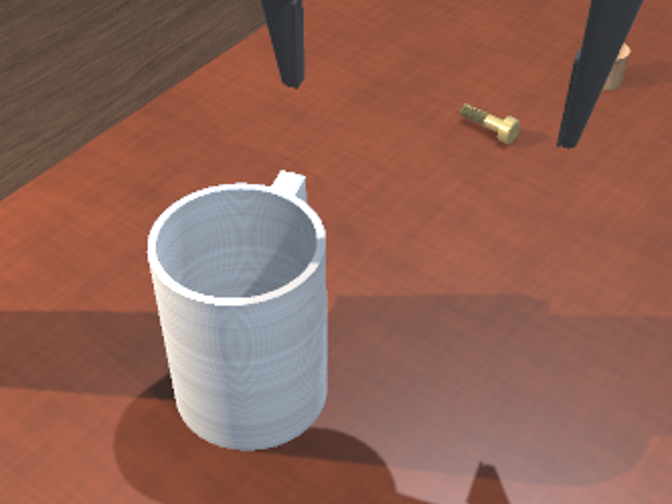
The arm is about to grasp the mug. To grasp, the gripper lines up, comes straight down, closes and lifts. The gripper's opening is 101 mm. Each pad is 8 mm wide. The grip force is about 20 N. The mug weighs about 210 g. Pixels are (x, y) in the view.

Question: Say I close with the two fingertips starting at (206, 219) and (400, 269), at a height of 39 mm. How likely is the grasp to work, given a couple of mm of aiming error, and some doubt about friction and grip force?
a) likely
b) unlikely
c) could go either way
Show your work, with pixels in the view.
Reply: Way in: clear.
The fingers overlap it by 43 mm from their tips.
Width at the pads: 11 mm
Once gripped, the pads press on it head-on.
Weight: about 210 g
Center of mass: (251, 320), 56 mm horizontally from the middle of where it's gripped
The pads can hold that.
Answer: a
